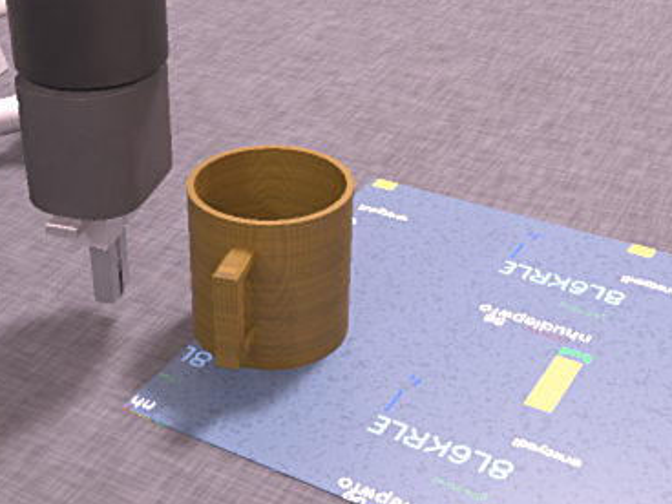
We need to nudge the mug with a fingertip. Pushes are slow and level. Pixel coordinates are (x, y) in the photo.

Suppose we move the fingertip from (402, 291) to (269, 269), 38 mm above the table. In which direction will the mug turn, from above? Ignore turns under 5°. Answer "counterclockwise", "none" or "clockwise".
none
